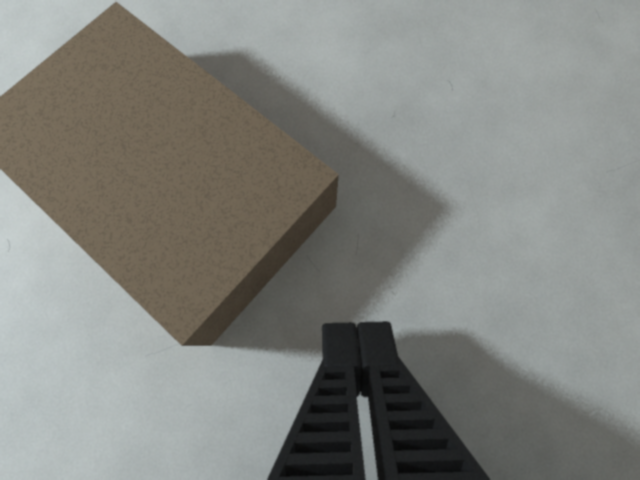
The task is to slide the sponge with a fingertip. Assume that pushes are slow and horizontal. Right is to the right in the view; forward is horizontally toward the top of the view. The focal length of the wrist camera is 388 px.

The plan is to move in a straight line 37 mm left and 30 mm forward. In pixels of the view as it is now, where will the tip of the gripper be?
[247, 249]

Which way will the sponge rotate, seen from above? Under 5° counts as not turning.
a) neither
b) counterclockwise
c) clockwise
a

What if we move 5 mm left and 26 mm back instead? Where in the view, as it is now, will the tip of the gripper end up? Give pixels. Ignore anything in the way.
[341, 424]

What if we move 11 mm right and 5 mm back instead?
[391, 354]
